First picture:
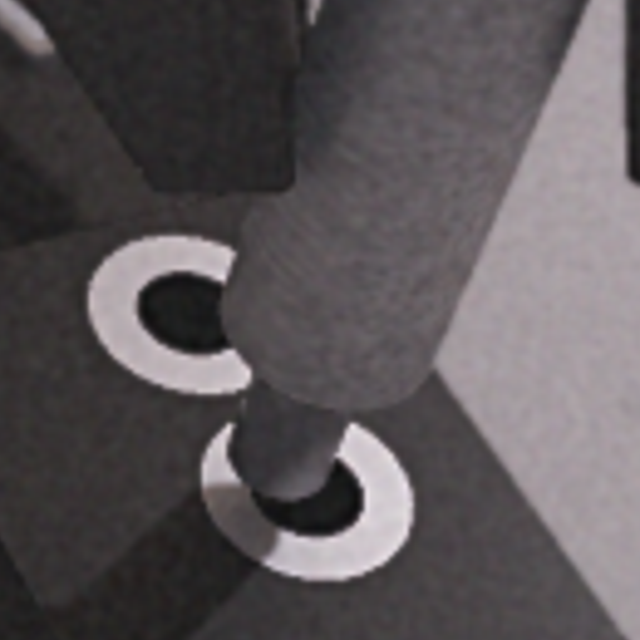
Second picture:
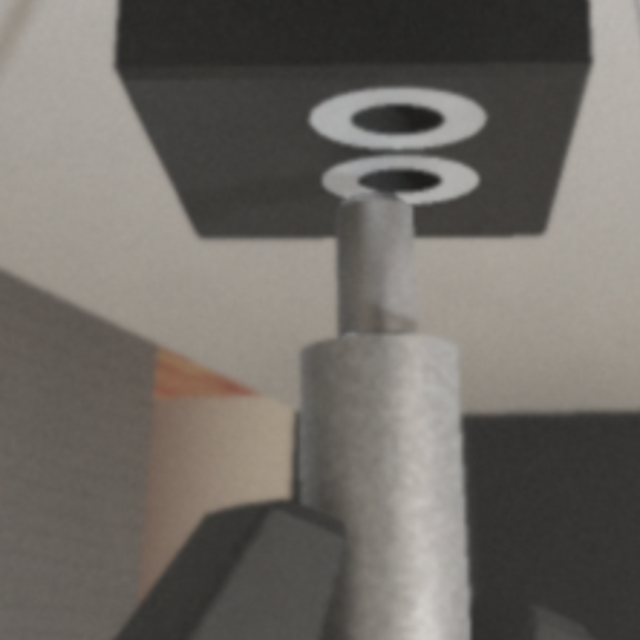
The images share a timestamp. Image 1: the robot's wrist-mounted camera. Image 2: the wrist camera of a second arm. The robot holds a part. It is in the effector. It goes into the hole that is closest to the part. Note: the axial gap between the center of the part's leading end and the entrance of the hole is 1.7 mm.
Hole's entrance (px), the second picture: (400, 180)
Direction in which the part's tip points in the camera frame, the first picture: [-0.27, 0.65, 0.71]
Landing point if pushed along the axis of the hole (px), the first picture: (267, 487)
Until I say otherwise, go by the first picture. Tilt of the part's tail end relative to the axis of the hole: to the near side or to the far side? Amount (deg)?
Far side, 1.4°
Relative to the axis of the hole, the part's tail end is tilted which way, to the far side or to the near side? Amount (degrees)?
Far side, 1.4°
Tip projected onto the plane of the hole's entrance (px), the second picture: (373, 176)
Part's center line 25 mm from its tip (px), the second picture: (383, 560)
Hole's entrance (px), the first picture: (307, 491)
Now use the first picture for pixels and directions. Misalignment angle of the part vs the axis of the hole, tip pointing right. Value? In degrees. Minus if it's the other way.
-0.9
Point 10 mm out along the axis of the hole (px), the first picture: (353, 368)
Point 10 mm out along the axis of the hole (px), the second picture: (400, 315)
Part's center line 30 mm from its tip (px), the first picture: (440, 34)
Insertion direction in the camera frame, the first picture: [-0.25, 0.64, 0.73]
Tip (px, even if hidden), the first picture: (274, 467)
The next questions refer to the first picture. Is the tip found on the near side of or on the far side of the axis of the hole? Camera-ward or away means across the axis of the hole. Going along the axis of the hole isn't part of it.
Near side
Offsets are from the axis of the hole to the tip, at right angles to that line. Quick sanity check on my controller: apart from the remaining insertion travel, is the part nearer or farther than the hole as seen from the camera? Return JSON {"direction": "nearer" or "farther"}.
{"direction": "nearer"}
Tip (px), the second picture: (373, 199)
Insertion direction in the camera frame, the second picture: [0.00, -0.94, 0.34]
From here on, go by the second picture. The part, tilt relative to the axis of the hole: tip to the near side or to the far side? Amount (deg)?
Far side, 0.4°
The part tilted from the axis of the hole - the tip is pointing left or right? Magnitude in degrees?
Left, 1.6°
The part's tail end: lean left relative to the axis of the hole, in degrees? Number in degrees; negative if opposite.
-1.6
